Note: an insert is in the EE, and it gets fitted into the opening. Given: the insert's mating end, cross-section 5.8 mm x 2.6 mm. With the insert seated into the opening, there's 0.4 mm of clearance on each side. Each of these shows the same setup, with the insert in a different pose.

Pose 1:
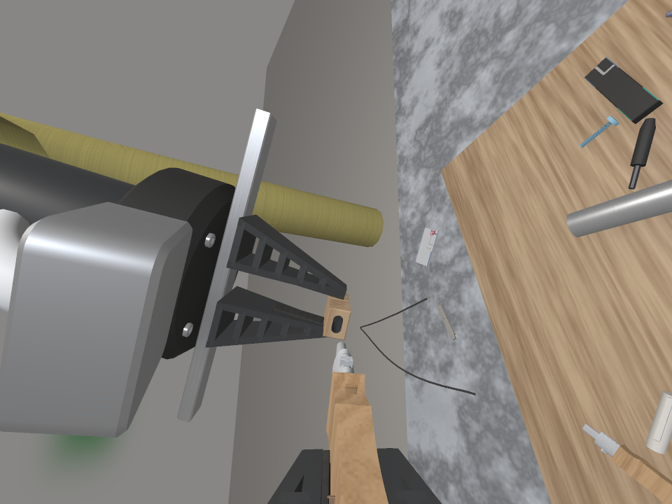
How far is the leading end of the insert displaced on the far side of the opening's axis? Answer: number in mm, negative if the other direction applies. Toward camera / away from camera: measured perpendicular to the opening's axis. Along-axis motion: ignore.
-3
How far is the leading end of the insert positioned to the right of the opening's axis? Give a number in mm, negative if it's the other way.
1

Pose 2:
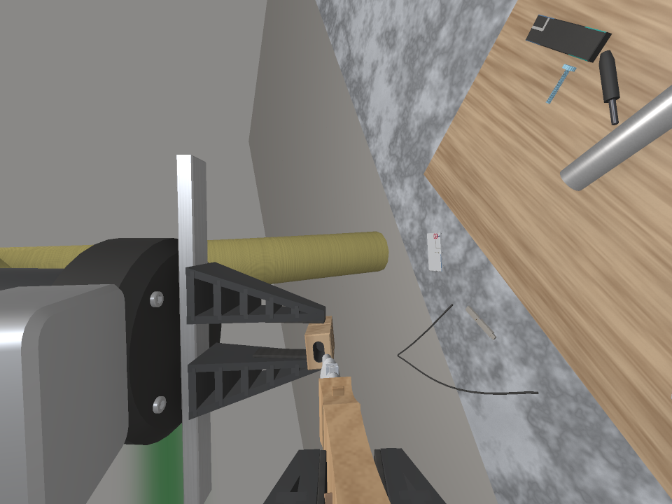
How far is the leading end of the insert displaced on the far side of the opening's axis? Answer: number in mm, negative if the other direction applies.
-1
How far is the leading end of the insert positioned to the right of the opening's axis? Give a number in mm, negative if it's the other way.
3

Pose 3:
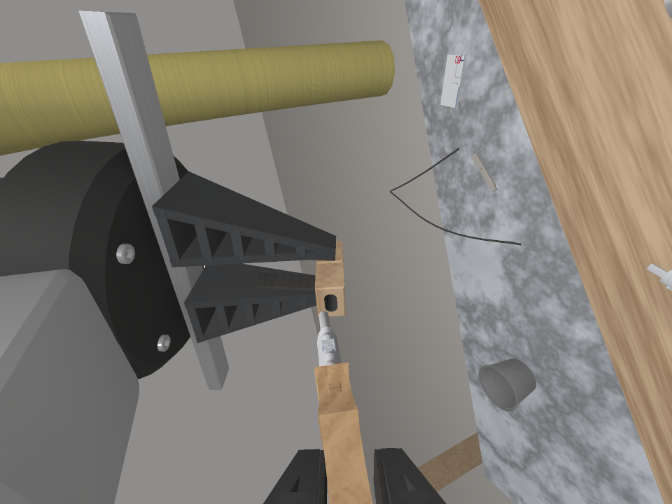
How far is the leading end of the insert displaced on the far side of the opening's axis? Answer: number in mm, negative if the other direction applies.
0
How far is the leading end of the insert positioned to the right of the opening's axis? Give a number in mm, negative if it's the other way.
-2

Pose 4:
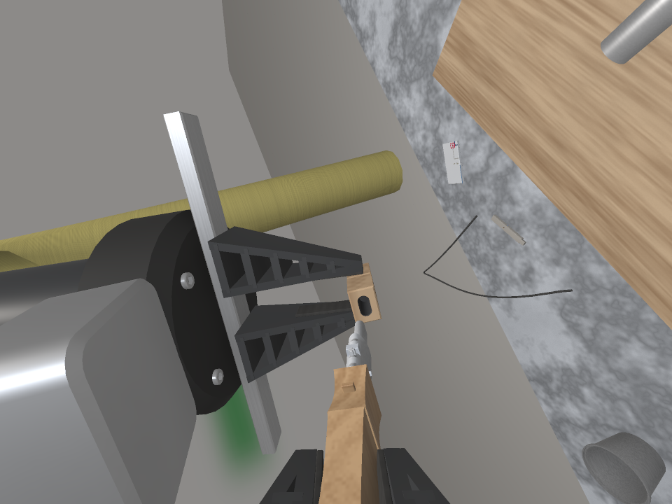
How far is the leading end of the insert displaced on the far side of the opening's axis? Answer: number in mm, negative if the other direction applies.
1
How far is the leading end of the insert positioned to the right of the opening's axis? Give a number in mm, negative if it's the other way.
-2

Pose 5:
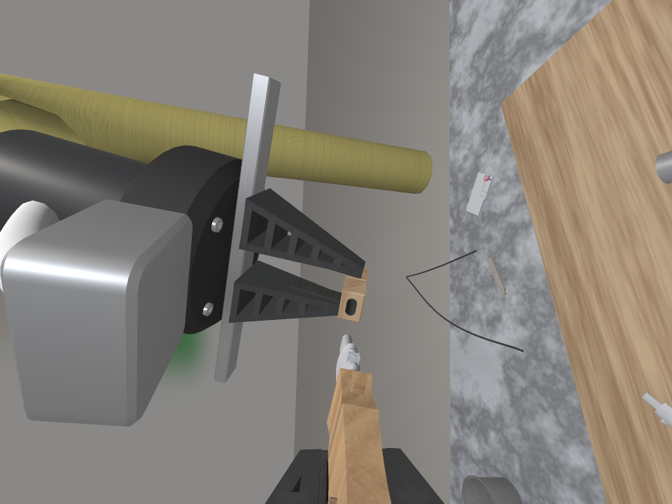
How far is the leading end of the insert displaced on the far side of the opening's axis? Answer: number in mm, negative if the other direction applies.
-3
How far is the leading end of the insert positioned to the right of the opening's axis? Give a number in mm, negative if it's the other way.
0

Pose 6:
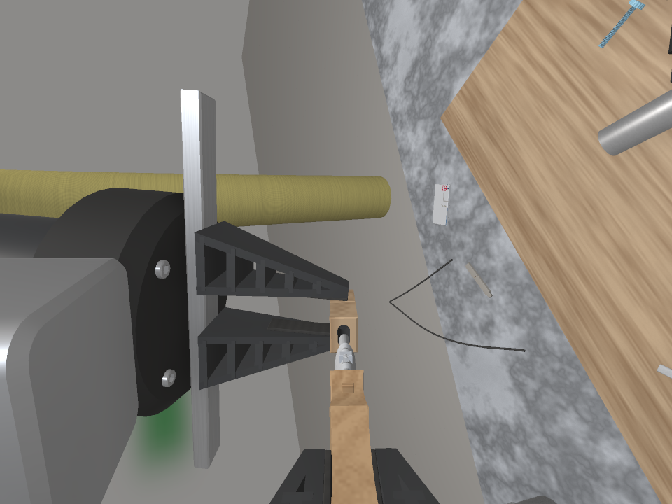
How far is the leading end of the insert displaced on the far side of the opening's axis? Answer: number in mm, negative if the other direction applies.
0
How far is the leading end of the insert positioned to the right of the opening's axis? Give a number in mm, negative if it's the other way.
0

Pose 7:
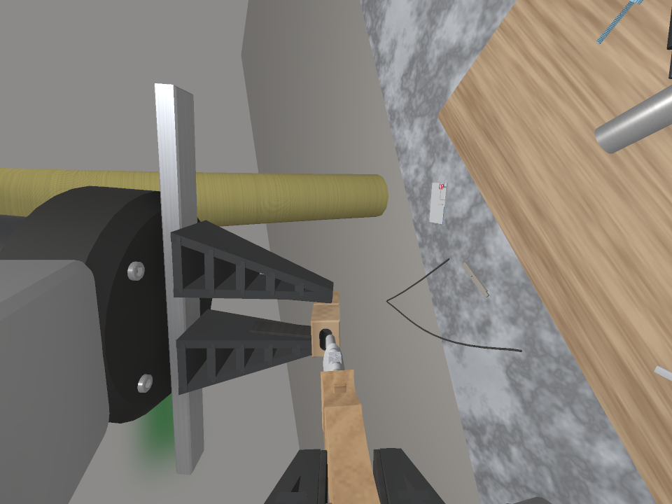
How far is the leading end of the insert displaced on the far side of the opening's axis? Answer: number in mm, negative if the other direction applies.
1
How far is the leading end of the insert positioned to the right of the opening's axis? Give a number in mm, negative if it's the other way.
1

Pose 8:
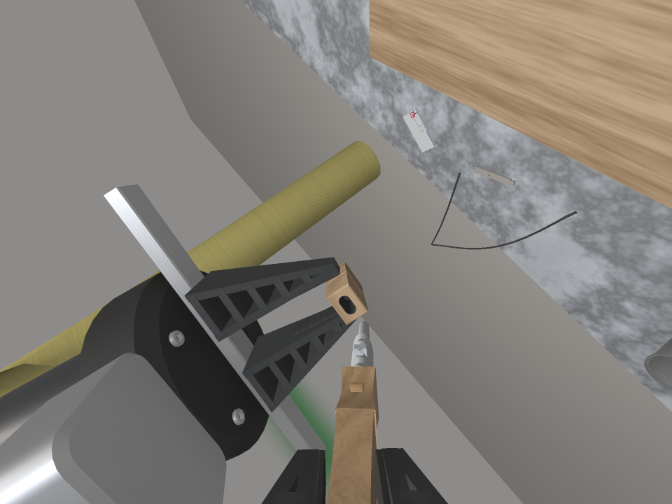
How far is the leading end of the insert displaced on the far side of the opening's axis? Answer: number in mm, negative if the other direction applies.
2
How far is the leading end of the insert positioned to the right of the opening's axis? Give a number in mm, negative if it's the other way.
4
